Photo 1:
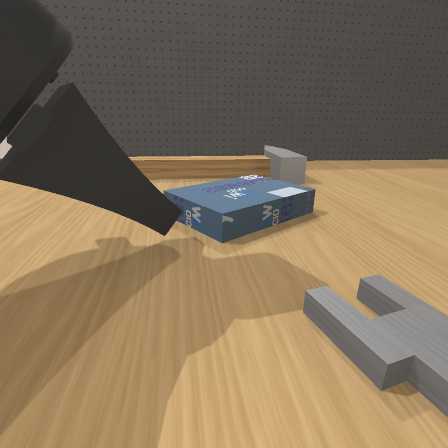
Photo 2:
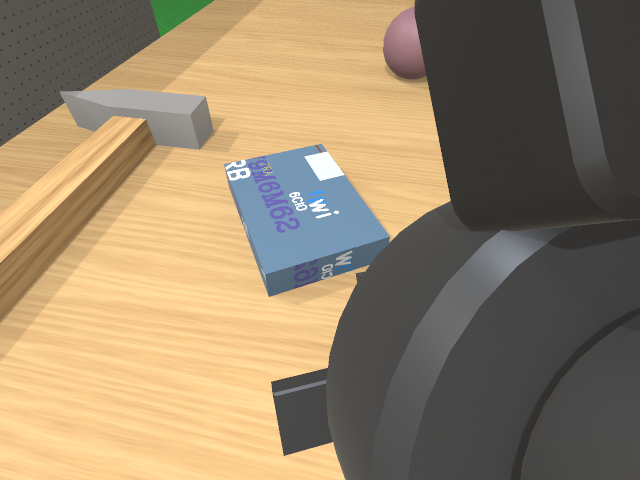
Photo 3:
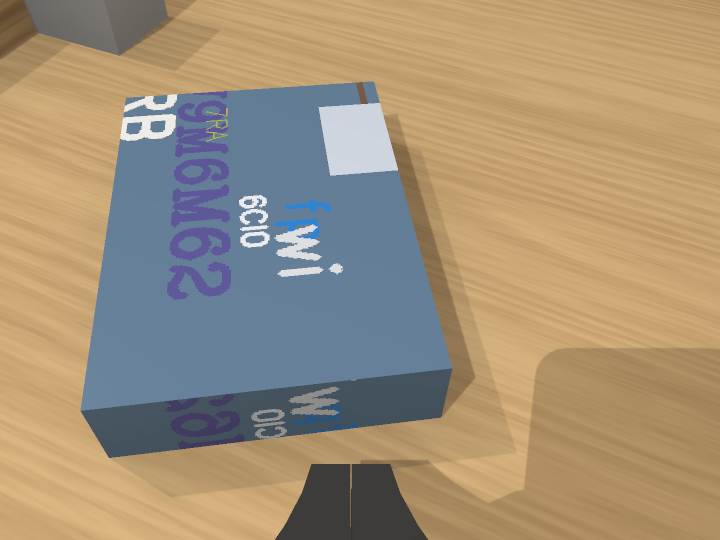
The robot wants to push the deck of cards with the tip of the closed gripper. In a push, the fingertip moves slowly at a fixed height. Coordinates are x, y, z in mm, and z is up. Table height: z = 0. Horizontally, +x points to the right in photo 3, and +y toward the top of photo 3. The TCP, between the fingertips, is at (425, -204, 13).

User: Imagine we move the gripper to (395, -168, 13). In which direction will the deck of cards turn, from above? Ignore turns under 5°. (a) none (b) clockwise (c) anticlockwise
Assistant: b

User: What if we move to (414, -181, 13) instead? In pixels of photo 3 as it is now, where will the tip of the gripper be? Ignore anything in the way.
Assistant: (289, 390)

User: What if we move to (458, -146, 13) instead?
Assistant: (498, 254)
